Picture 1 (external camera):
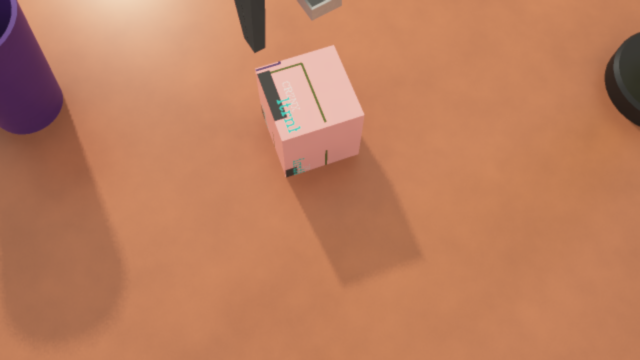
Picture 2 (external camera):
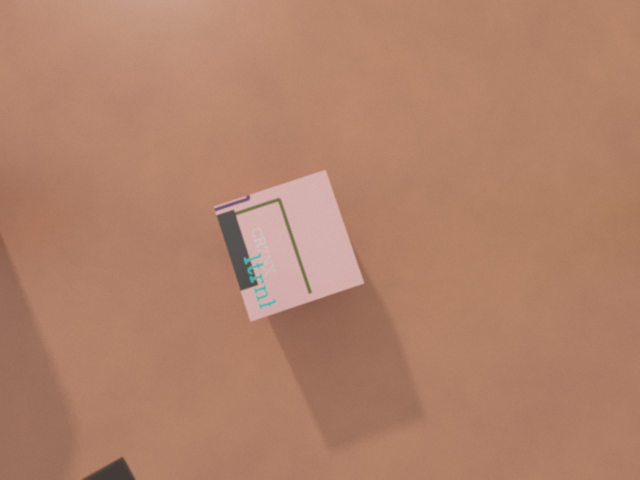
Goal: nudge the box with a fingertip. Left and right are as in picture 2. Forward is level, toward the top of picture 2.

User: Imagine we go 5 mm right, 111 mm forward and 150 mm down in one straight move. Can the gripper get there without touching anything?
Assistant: Yes
